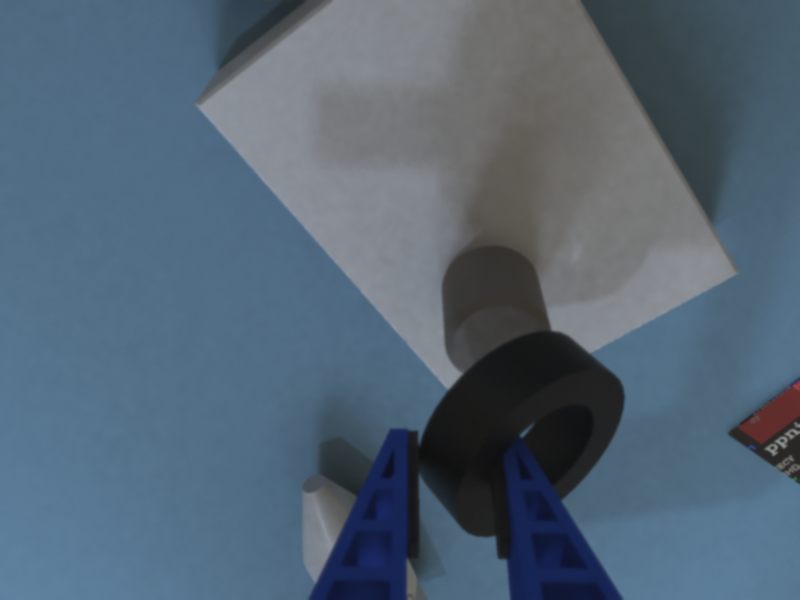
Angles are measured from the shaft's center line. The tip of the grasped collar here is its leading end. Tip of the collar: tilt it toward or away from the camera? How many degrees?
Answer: Away, 14.0°
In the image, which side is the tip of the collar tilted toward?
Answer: Left
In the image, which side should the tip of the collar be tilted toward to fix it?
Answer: Right
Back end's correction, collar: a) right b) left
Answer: b
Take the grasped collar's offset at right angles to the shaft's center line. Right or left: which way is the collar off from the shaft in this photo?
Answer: It's off to the left.
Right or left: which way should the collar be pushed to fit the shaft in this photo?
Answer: It should be pushed to the right.
